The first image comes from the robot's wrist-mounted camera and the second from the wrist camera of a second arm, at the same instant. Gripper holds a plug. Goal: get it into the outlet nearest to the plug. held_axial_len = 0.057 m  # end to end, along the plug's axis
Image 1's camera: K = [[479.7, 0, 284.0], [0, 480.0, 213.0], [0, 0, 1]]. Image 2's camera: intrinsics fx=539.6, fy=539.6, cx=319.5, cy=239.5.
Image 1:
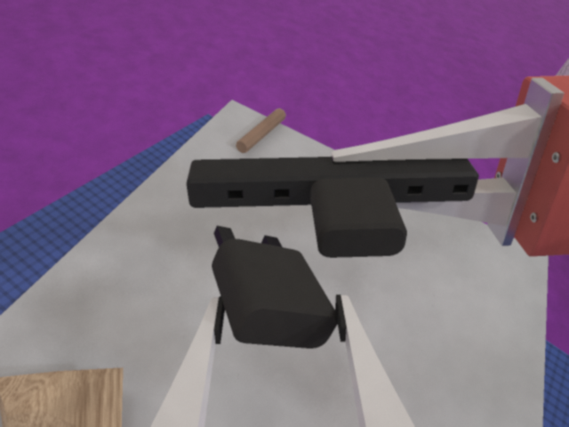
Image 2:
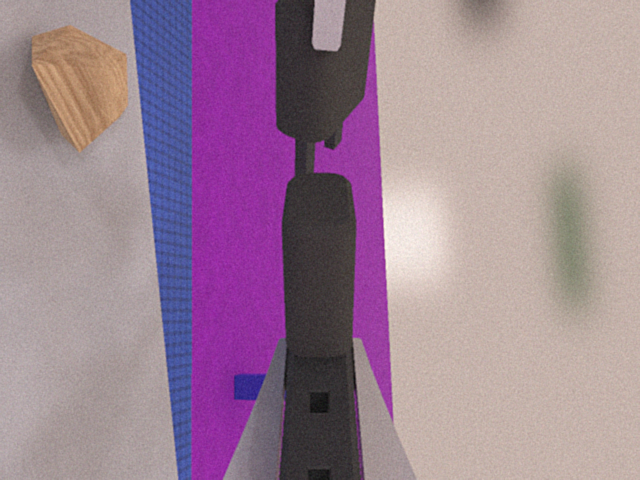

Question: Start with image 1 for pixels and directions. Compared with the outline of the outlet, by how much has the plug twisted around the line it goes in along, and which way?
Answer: Clockwise, 26°.

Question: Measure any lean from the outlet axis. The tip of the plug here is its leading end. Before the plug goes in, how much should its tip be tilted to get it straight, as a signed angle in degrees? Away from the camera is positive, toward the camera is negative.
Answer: -4°

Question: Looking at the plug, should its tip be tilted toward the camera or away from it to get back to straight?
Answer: toward

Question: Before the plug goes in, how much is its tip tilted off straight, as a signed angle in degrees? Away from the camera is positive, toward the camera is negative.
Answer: +4°

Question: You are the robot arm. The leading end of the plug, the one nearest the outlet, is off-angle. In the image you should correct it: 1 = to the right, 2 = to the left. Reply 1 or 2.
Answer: 1

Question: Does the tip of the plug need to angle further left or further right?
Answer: Further right

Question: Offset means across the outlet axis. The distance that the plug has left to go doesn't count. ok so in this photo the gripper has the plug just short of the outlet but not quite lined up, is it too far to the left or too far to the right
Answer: too far to the left

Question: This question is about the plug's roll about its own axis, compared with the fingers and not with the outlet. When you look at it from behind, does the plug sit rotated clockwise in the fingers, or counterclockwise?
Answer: clockwise
